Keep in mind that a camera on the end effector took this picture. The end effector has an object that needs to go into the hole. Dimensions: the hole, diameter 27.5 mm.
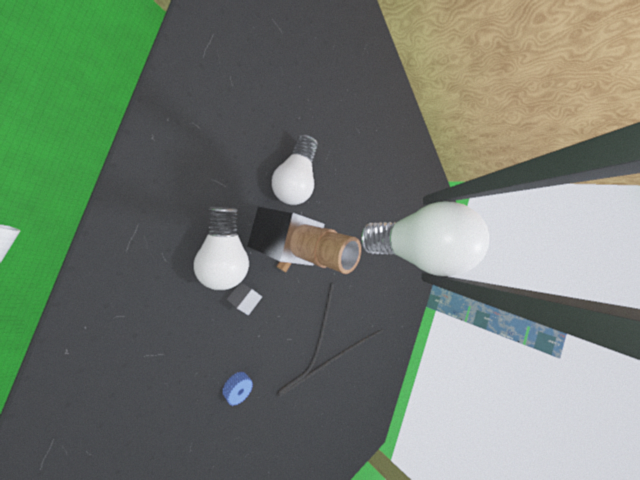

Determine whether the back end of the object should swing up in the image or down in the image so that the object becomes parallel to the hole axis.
down

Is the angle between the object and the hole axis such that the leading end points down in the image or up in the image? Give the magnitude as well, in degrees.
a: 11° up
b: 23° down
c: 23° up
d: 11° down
d

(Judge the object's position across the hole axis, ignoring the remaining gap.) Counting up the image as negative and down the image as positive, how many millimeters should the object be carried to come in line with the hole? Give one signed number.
+19 mm

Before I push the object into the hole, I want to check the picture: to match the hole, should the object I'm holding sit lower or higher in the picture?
lower

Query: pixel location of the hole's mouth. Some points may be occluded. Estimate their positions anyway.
(350, 255)

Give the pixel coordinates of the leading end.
(369, 238)

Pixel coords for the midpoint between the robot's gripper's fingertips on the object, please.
(424, 238)

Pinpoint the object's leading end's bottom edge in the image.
(367, 251)

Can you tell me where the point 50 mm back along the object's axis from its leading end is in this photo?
(432, 238)

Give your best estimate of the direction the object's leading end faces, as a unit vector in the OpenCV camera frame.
[-0.74, -0.02, 0.67]

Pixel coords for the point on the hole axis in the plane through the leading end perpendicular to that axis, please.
(364, 259)

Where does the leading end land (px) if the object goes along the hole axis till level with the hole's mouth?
(354, 234)

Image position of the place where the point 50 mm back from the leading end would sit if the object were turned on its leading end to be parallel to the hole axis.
(430, 252)

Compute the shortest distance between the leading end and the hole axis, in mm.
19 mm
